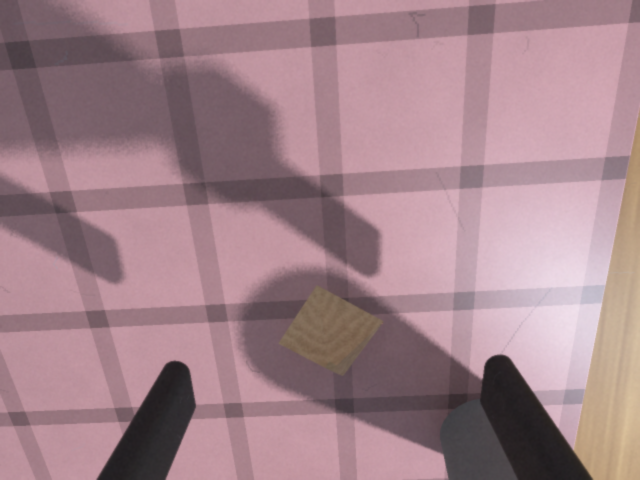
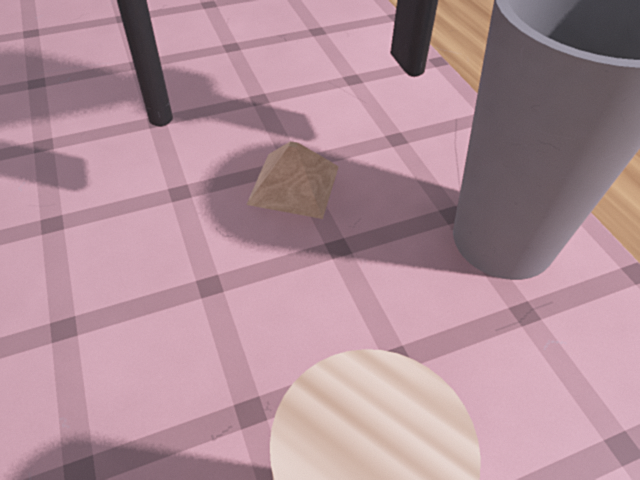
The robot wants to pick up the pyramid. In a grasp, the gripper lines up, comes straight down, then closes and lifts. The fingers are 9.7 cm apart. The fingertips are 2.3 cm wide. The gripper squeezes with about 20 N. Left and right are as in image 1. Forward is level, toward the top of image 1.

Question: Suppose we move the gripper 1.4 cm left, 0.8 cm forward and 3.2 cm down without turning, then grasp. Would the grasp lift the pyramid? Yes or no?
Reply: No
